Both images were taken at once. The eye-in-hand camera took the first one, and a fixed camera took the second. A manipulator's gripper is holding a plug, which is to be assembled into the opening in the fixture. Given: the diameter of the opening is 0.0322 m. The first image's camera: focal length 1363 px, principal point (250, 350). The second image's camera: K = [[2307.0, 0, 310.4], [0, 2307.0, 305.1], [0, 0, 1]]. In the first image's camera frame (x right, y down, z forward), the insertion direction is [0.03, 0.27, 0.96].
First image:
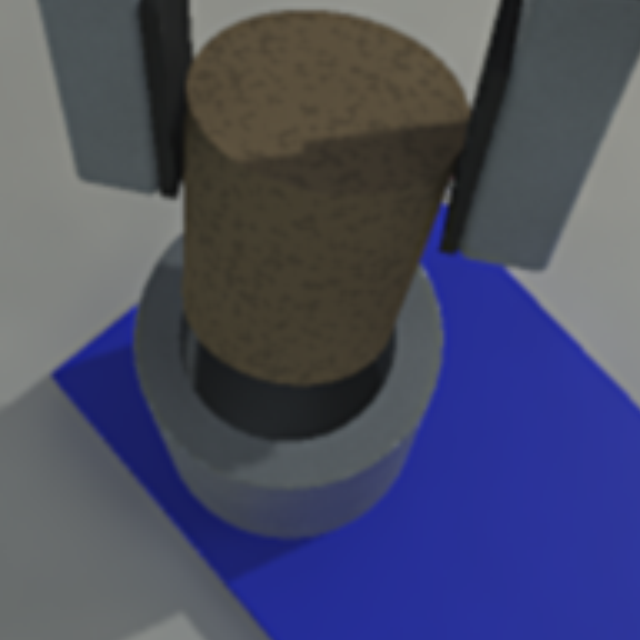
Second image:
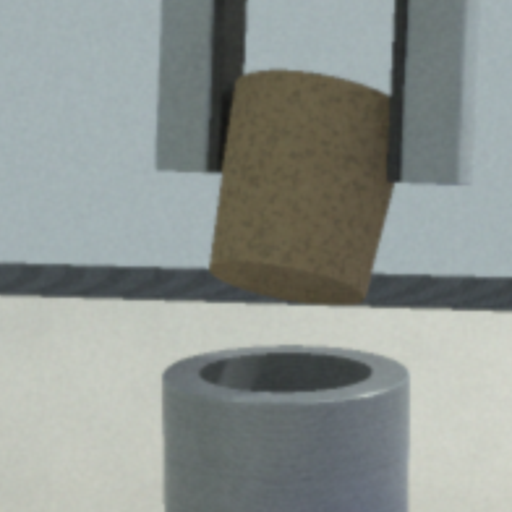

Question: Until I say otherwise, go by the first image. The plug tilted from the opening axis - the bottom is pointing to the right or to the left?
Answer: left

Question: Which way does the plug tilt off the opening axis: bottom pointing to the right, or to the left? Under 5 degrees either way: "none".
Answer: left

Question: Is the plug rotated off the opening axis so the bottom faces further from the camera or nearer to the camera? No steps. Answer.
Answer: nearer
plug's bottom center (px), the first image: (289, 300)
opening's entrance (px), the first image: (287, 335)
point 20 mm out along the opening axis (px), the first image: (286, 293)
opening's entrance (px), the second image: (285, 371)
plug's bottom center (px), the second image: (286, 284)
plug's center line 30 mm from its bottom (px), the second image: (317, 129)
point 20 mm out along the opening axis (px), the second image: (285, 265)
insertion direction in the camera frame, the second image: [0.01, 0.98, 0.20]
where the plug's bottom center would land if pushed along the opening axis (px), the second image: (287, 371)
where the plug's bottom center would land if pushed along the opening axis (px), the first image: (289, 334)

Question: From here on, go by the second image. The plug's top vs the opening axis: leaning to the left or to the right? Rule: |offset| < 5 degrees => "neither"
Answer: right
